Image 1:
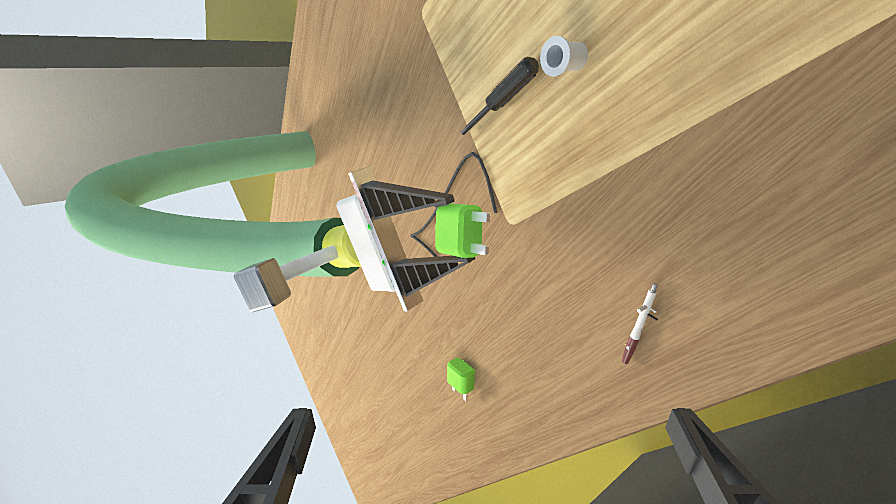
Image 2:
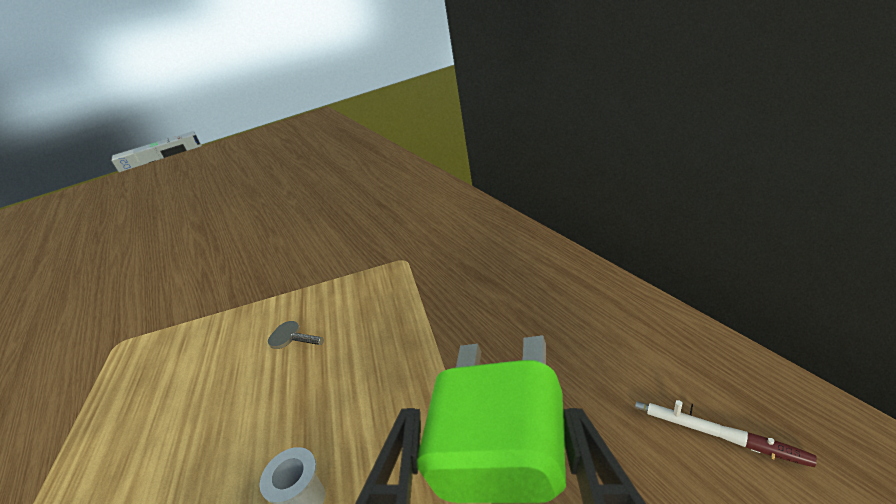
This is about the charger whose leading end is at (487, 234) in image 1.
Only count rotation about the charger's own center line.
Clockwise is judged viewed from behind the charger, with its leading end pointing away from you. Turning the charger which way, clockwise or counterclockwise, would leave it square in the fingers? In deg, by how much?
clockwise, 20°
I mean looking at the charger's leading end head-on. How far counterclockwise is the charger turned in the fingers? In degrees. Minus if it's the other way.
-20
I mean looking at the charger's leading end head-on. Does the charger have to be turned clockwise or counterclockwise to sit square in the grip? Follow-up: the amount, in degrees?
counterclockwise, 20°
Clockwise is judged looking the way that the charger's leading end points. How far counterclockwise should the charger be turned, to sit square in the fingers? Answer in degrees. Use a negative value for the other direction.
-20
